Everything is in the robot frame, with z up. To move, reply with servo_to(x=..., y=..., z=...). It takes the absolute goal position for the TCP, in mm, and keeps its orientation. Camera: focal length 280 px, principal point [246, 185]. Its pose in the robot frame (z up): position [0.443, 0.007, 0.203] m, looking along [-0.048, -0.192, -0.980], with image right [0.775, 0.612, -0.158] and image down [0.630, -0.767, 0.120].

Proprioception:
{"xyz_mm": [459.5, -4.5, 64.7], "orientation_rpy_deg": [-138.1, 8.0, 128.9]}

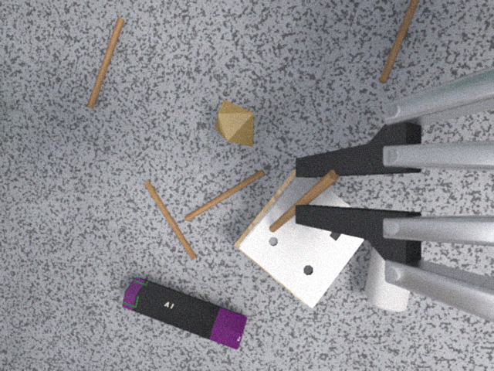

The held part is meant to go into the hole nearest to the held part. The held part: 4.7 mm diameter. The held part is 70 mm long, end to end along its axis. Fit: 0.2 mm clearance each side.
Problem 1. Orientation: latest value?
[-138.1, 8.0, 128.9]
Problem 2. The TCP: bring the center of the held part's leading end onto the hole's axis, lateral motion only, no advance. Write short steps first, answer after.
Now at [459.5, -4.5, 64.7]
Move by [5.4, -5.4, 1.6]
x: 459.5 + 5.4 = 464.9
y: -4.5 - 5.4 = -9.9
z: 64.7 + 1.6 = 66.3
=> servo_to(x=464.9, y=-9.9, z=66.3)
